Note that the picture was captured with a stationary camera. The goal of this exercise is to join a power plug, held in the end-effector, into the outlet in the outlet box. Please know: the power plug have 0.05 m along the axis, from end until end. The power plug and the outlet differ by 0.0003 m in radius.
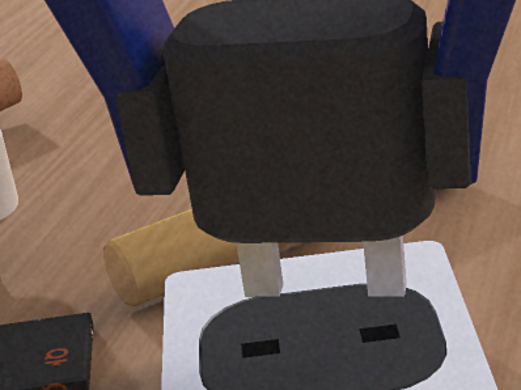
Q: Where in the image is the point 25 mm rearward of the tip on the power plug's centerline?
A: (310, 165)
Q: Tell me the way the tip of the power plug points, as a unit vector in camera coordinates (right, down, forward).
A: [0.12, 0.85, 0.52]
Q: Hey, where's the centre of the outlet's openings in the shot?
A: (320, 340)
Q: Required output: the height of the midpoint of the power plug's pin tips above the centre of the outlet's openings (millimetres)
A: 11.8
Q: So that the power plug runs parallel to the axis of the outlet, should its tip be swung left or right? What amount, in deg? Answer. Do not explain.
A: 1 deg left
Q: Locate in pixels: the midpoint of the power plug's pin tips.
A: (325, 292)
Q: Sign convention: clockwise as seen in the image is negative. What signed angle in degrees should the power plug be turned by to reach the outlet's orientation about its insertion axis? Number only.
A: 14
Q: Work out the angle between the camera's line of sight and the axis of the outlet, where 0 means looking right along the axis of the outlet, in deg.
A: 55
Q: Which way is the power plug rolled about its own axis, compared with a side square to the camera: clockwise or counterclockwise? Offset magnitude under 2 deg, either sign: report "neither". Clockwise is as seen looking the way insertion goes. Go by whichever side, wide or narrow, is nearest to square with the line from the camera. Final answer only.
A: Clockwise
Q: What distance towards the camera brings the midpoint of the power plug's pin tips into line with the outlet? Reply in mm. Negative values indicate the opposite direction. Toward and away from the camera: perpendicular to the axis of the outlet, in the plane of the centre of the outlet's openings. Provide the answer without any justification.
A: -2.4
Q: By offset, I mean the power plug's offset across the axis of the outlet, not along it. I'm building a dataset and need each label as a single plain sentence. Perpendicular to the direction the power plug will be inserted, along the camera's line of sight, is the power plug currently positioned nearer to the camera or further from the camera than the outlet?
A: It is positioned nearer to the camera.
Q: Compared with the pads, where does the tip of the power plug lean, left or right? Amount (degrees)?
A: 0 deg
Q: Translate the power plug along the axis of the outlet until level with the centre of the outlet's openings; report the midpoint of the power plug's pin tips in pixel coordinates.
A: (331, 347)
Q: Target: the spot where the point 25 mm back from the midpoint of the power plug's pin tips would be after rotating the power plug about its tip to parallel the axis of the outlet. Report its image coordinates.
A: (312, 165)
